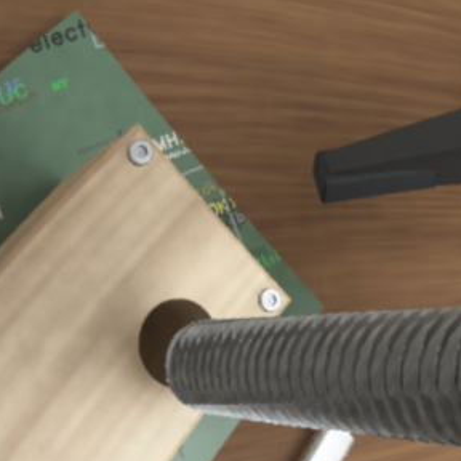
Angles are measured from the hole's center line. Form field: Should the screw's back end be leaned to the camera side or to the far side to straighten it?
The back end should be leaned 2.9° to the camera side.
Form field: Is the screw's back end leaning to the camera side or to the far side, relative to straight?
The back end leans 2.9° to the far side.
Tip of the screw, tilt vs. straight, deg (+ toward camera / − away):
2.9°
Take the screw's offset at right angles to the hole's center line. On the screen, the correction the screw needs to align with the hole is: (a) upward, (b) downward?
(a) upward
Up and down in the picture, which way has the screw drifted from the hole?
Down
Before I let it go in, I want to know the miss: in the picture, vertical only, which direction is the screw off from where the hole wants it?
Down
